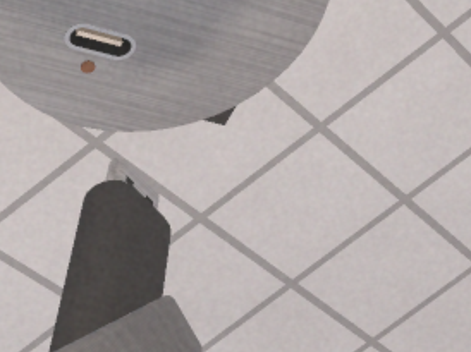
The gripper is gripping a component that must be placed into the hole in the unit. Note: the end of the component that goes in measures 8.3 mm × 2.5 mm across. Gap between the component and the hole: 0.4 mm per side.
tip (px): (134, 180)
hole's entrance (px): (100, 42)
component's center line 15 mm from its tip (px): (120, 258)
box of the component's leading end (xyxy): [109, 156, 159, 202]
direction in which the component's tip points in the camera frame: [-0.05, -0.49, 0.87]
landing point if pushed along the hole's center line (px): (101, 40)
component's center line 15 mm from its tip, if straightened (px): (155, 266)

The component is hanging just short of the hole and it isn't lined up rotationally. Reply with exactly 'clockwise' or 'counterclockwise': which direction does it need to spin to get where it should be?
counterclockwise

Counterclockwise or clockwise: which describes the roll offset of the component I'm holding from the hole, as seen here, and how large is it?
Clockwise, 25°.

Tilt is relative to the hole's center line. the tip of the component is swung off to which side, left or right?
right

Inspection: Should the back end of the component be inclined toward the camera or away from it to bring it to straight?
The back end should be inclined 9° away from the camera.
